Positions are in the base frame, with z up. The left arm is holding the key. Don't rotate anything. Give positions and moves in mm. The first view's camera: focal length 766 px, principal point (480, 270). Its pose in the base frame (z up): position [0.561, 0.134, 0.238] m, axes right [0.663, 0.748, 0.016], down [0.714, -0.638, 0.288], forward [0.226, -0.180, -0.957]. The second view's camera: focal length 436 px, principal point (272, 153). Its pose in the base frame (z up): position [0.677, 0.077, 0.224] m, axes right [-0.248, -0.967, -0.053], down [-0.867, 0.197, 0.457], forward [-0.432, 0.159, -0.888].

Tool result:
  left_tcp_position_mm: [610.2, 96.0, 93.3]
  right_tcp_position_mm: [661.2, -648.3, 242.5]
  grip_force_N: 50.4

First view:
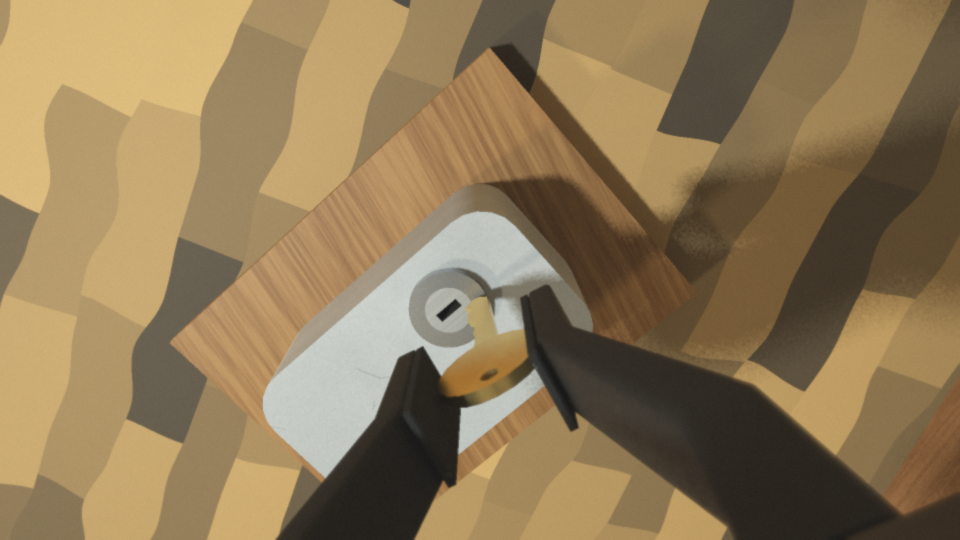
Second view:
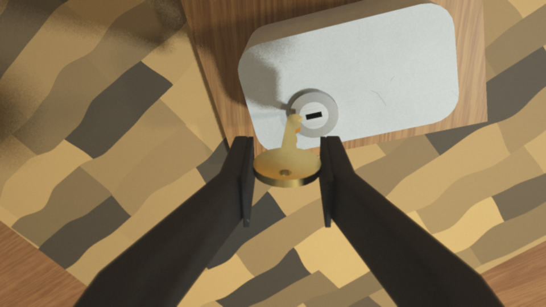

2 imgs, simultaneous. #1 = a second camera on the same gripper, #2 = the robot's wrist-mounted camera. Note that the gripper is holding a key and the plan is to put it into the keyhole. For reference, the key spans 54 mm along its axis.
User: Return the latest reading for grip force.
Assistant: 50.4 N

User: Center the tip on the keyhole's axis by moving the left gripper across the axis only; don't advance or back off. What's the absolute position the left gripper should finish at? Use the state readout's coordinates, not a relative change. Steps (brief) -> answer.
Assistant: Now at [610.2, 96.0, 93.3]
Move by [-2.5, -7.3, 0.0]
x: 610.2 - 2.5 = 607.7
y: 96.0 - 7.3 = 88.7
z: 93.3 + 0.0 = 93.3
Answer: [607.7, 88.7, 93.3]
